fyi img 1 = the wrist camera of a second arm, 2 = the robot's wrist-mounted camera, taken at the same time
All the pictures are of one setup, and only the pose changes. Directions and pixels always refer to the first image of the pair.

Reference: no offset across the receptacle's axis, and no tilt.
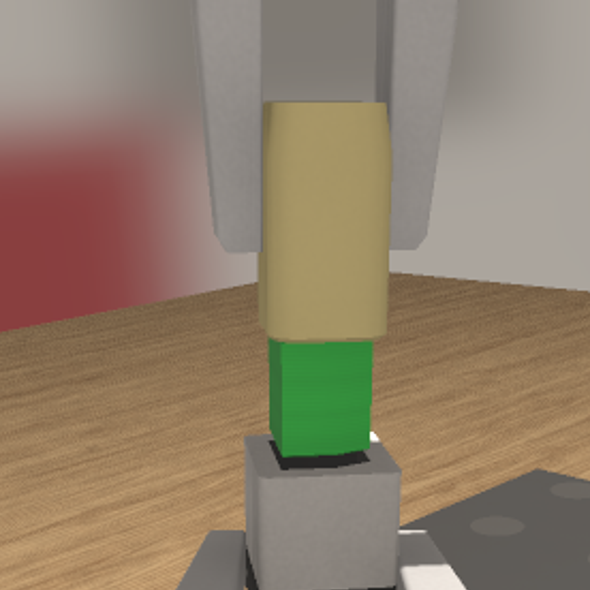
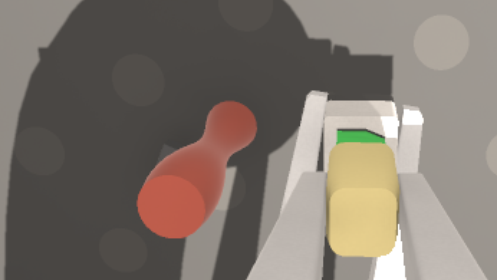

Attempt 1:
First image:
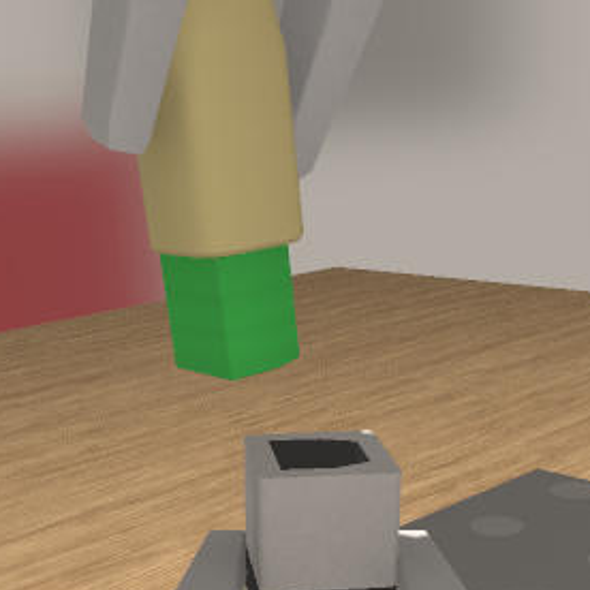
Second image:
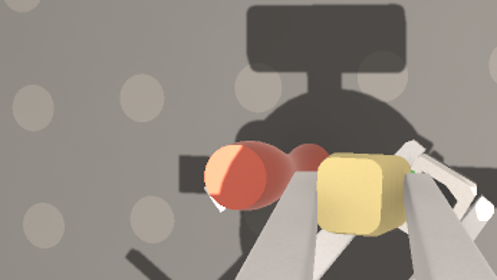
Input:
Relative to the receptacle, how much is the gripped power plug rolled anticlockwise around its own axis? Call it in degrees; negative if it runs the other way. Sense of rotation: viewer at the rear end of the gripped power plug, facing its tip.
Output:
28.6
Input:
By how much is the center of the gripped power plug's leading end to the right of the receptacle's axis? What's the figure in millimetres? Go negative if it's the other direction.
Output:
-10.6
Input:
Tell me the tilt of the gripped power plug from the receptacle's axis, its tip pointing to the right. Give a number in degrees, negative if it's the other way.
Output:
6.1
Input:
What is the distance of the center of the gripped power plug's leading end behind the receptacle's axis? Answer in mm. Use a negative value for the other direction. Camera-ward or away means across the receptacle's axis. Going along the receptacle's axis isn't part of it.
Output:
-1.3
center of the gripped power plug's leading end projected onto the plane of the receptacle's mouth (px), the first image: [243, 455]
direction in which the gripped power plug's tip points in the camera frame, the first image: [0.10, 0.92, 0.38]
